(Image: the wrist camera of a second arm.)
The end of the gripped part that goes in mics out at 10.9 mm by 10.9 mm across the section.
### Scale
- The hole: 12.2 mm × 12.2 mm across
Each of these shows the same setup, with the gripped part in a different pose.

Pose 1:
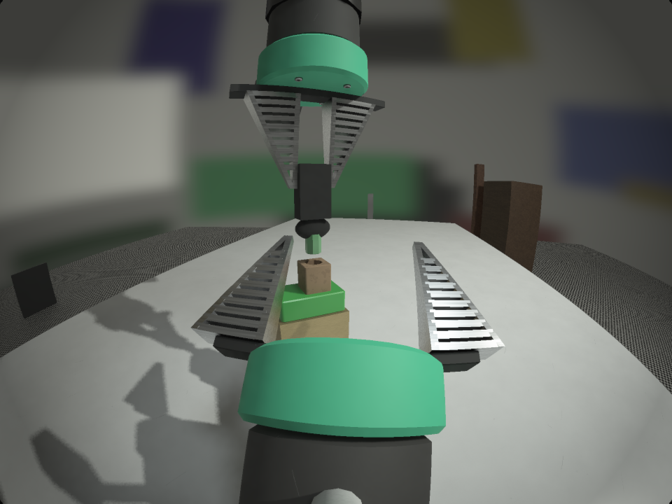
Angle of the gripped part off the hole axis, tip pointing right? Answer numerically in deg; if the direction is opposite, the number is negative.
0

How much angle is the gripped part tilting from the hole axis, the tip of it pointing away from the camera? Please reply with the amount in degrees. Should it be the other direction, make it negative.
0

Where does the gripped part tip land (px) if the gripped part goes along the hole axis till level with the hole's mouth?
(313, 262)

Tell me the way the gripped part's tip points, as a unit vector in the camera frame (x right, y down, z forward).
[0.00, 0.97, 0.25]

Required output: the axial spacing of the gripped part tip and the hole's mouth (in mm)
7.4 mm

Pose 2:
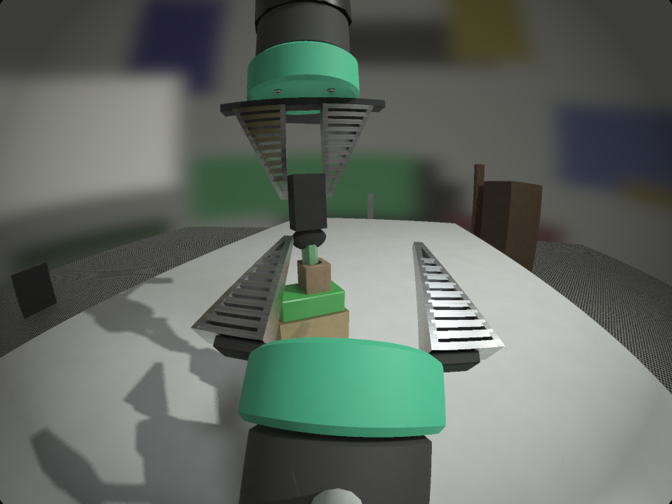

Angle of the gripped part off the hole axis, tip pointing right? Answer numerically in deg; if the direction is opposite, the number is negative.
+2

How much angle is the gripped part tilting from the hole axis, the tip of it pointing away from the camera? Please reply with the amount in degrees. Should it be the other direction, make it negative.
-1

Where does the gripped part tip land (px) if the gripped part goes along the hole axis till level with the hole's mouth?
(310, 263)

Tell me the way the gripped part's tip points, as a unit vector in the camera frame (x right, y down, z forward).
[0.03, 0.97, 0.24]

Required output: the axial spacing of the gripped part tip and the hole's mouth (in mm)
0.3 mm

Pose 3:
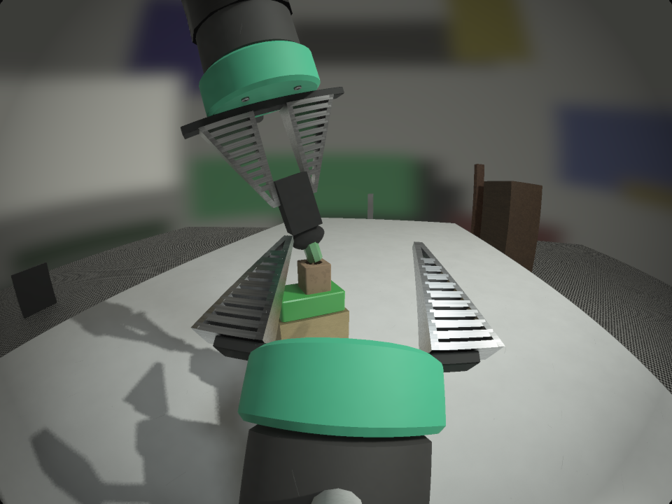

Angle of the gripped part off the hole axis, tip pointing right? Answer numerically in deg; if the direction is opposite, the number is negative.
+16

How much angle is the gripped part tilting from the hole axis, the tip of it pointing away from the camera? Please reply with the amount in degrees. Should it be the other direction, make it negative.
+6

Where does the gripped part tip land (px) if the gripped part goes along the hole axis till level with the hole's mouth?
(315, 261)

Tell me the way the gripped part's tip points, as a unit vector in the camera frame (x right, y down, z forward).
[0.27, 0.89, 0.36]

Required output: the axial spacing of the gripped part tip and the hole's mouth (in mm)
1.7 mm

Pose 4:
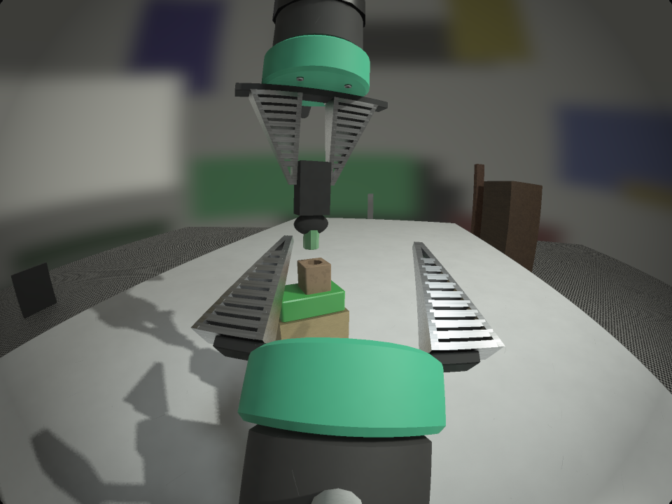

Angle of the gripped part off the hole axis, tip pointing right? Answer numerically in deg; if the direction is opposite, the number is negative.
-2

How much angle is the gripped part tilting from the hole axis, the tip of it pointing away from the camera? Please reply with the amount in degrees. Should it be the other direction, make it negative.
-1

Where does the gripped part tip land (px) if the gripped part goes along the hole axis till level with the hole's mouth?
(311, 260)

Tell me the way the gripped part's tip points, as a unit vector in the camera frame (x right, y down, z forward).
[-0.03, 0.97, 0.24]

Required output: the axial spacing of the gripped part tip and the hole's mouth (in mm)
9.7 mm

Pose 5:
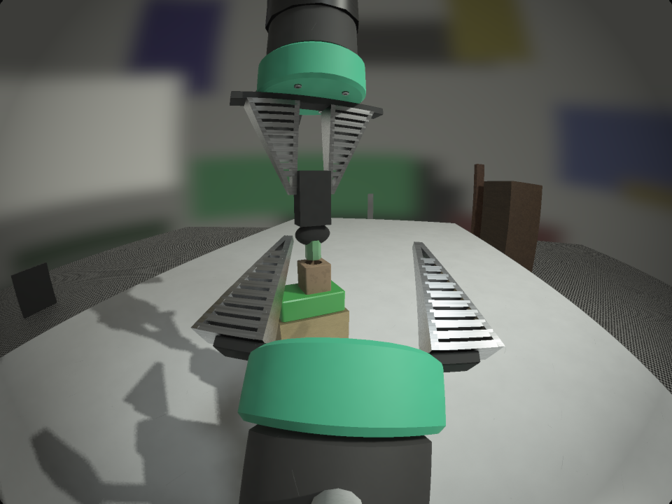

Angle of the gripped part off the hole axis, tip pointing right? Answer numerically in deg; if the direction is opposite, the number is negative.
0

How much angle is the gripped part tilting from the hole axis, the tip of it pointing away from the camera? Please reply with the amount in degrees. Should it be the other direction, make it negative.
0

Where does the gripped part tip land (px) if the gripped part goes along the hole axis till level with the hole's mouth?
(313, 262)

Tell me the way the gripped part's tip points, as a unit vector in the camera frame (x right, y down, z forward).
[0.00, 0.97, 0.25]

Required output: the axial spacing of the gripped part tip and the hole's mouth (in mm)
2.7 mm

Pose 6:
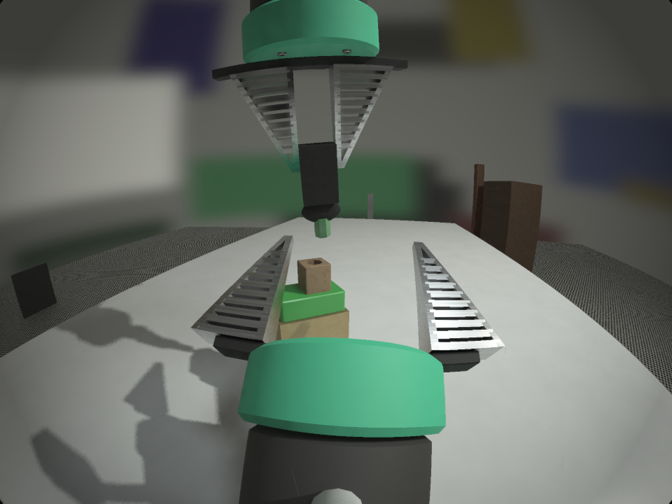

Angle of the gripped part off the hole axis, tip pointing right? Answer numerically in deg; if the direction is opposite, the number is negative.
+4

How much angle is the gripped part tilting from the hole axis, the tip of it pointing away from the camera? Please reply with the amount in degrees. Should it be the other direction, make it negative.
+16

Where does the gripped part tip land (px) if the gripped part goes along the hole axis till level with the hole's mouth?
(323, 263)

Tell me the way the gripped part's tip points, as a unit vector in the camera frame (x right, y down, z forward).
[0.04, 0.86, 0.52]

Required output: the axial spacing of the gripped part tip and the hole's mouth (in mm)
21.5 mm
